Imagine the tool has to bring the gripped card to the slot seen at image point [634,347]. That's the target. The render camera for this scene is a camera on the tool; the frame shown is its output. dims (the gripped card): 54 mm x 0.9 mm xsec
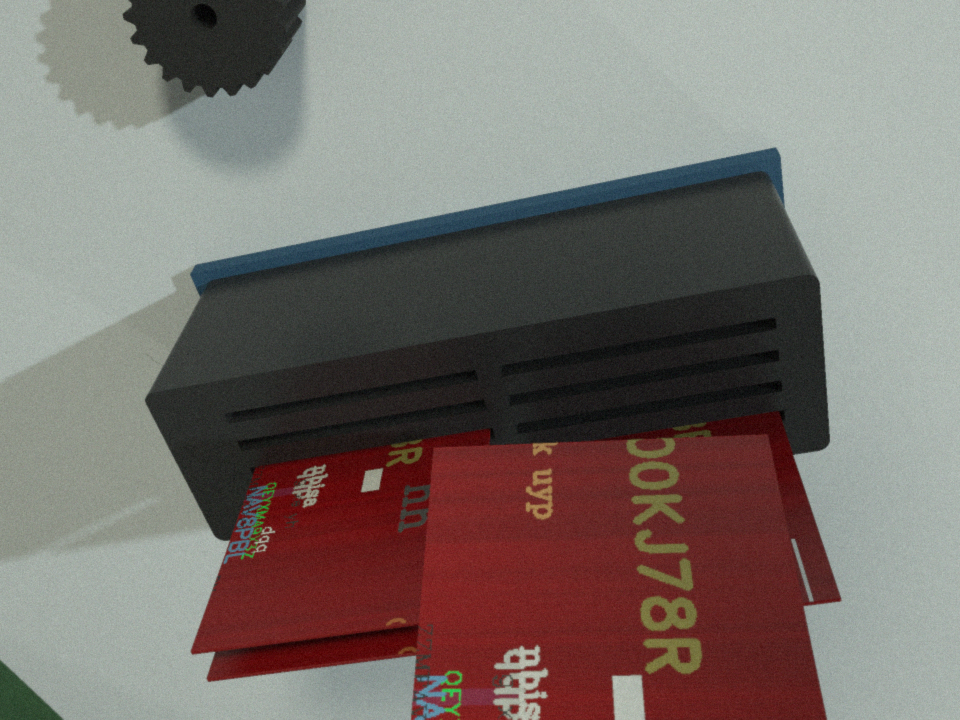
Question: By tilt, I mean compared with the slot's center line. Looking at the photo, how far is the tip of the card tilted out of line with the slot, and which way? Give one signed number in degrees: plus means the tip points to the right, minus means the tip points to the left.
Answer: 2°

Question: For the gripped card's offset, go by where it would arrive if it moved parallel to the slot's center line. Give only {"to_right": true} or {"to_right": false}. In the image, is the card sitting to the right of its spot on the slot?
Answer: {"to_right": false}

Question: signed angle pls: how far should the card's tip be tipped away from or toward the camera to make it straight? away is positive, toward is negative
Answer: +12°

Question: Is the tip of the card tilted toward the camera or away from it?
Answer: toward

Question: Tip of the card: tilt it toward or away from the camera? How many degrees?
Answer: Away, 12°

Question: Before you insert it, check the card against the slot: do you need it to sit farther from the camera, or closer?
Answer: Farther

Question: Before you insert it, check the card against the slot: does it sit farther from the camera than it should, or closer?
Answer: Closer

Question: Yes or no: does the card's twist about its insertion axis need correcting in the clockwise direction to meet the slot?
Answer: No

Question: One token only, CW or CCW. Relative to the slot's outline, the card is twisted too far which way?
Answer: CW
